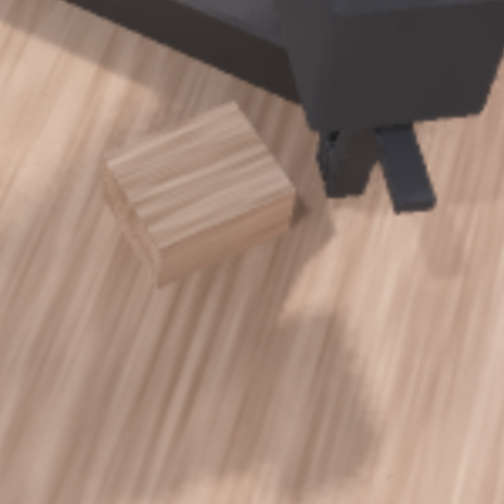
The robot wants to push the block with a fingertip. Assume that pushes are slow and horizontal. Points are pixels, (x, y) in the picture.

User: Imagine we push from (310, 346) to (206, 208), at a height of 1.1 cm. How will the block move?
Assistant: It slides along with almost no turn.
